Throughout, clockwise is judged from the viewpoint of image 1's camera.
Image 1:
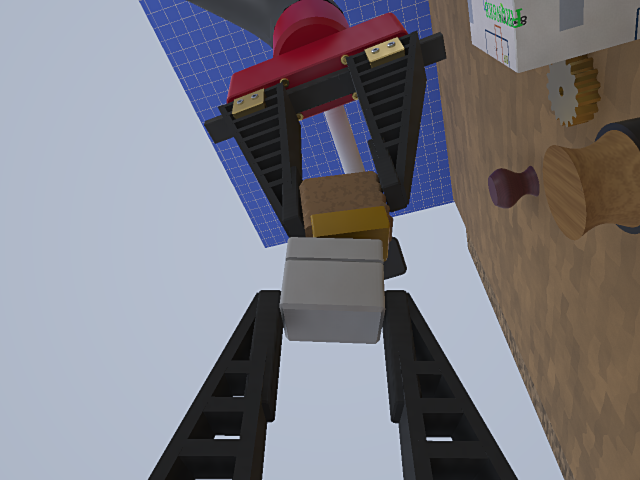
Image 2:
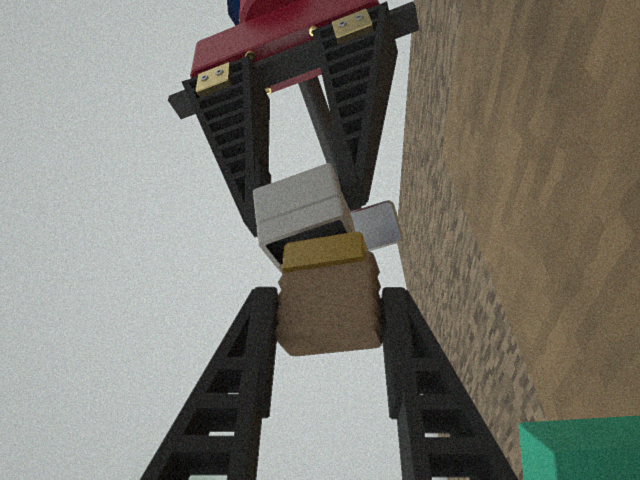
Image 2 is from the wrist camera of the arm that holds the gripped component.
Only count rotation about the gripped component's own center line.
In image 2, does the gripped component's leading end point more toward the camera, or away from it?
Away

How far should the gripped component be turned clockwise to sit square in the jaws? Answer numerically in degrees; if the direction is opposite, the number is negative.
-16

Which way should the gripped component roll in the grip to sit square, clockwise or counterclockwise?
Counterclockwise

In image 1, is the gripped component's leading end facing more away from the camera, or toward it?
Toward
